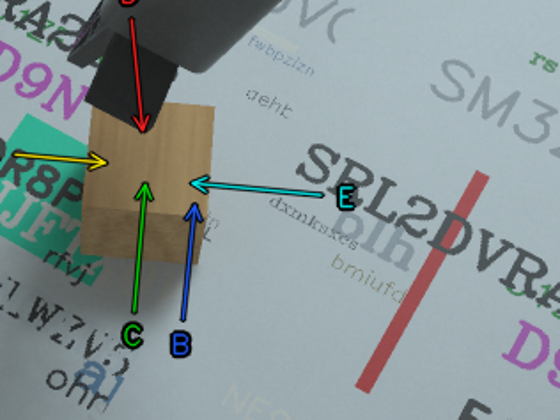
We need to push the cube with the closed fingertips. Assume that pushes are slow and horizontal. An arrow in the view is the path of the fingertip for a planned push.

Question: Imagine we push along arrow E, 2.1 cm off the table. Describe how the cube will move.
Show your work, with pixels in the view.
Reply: The push goes from (321, 195) to (192, 183).
In the view, it goes mostly left.
The center of mass is at (146, 181).
The push's line passes through the center of mass.
Pushing left, through the center of mass, slides it with almost no turn.
Answer: It slides along with almost no turn.
